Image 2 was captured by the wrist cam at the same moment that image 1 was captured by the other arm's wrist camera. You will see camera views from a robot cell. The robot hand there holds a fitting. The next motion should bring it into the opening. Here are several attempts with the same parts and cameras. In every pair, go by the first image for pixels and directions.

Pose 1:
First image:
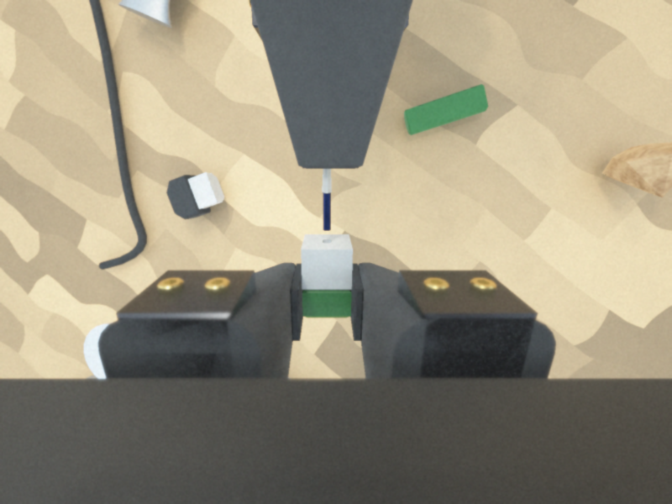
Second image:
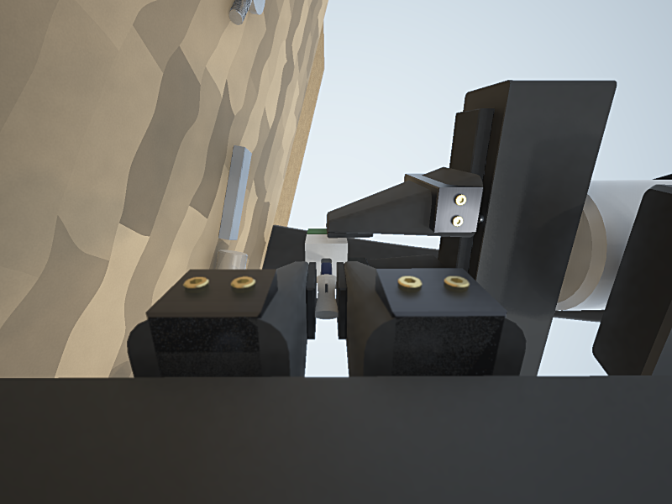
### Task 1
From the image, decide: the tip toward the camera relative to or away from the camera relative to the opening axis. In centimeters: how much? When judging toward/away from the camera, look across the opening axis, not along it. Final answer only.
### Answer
0.00 cm
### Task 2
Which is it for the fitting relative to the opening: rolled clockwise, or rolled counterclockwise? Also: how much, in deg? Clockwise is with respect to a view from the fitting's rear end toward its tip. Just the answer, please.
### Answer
0 degrees
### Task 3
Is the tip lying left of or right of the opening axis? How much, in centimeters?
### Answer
0.00 cm
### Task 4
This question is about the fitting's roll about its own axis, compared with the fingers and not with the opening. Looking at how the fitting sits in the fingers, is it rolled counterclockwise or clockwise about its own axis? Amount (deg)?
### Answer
0 degrees
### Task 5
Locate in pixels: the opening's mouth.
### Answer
(326, 241)

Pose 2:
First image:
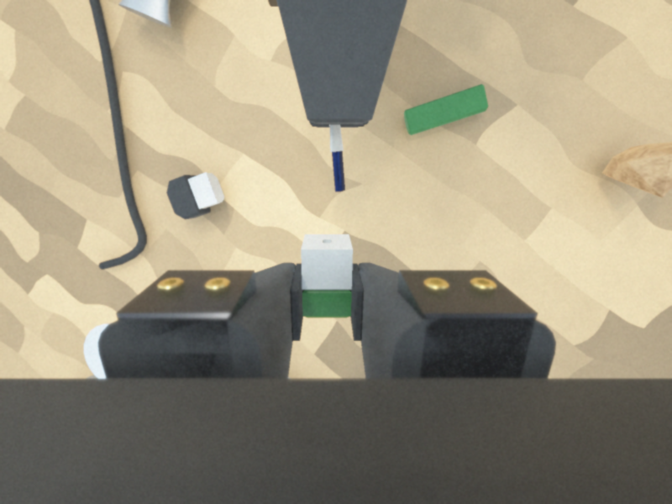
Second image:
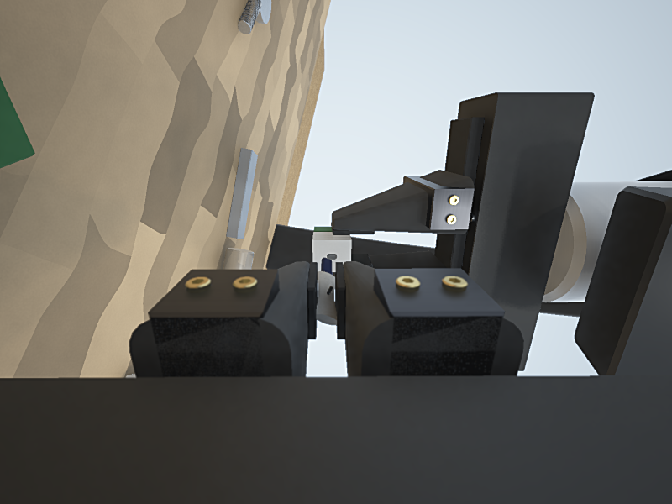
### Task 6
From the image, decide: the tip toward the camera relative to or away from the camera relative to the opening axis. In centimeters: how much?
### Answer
0.25 cm away
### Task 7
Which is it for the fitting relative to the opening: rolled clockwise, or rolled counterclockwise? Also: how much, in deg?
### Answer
24 degrees clockwise
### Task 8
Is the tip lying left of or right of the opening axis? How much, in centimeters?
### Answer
0.42 cm right
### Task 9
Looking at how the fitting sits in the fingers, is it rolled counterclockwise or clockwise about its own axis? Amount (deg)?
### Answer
24 degrees clockwise
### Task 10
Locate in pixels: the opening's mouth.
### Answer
(326, 241)
